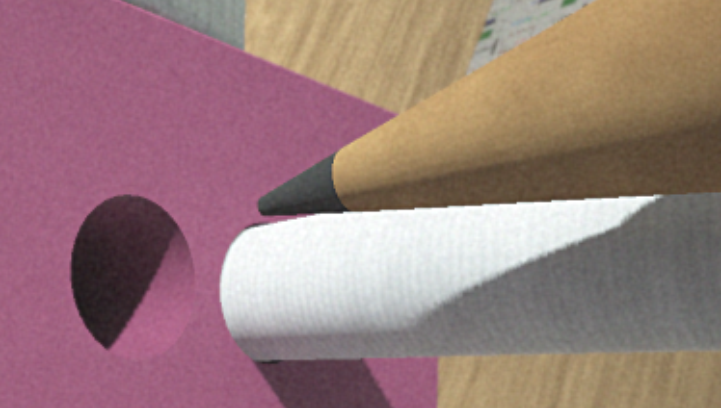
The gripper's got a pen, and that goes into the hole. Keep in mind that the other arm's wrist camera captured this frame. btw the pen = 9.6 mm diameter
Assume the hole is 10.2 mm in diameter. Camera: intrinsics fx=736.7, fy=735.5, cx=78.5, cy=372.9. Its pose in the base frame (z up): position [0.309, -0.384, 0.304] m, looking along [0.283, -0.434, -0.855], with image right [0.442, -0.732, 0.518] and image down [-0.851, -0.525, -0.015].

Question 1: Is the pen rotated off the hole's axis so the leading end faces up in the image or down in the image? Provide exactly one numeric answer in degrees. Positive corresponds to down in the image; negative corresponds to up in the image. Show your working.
Leading end at (263, 206)
10 mm back along its center line: (473, 143)
If it were straight, that would be at (472, 158)
The difference has a component of 15.4 px up in the image
At about 26.55 px/mm, that's 15.4 / 26.55 = 0.6 mm
Its back end leans asin(0.6 / 10) = 3° that way, so its leading end points down in the image
Final answer: 3

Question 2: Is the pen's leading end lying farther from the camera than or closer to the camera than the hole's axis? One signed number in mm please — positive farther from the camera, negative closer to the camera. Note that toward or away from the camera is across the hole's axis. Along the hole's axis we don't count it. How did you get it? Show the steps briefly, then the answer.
Leading end at (263, 206), hole at (136, 277)
Gap along the axis ≈ 10.6 mm
Pushed straight in, it lands at (124, 238)
Its miss has a component of 5.7 px closer to the camera
Scale that way ≈ 12.3 px/mm
Offset = 5.7 / 12.3 = 0.5 mm
Final answer: -0.5

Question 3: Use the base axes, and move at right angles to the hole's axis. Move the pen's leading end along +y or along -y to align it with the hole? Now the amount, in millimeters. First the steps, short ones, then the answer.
Move down in the image ≈ 2.5 mm, along [-0.70, -0.71, -0.03]
Move farther from the camera ≈ 0.5 mm, along [0.71, -0.70, -0.09]
y: 2.5 × -0.71 + 0.5 × -0.7 = -2.1 mm
Final answer: -y, 2.1 mm

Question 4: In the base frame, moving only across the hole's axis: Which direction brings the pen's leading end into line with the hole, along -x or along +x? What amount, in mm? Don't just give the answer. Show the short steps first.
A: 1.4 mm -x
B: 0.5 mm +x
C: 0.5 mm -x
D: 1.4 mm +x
Move down in the image ≈ 2.5 mm, along [-0.70, -0.71, -0.03]
Move farther from the camera ≈ 0.5 mm, along [0.71, -0.70, -0.09]
x: 2.5 × -0.7 + 0.5 × 0.71 = -1.4 mm
Final answer: A

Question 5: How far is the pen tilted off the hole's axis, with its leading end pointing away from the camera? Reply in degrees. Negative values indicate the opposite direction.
-2

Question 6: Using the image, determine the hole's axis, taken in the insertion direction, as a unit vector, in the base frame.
[-0.04, 0.09, -1.00]

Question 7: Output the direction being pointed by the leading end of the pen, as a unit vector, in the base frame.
[-0.10, 0.07, -0.99]

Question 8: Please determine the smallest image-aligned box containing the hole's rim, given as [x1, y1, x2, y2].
[70, 194, 194, 359]

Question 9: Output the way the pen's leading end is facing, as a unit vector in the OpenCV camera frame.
[-0.61, 0.07, 0.79]

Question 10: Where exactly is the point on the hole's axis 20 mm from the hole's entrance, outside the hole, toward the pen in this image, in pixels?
(469, 224)
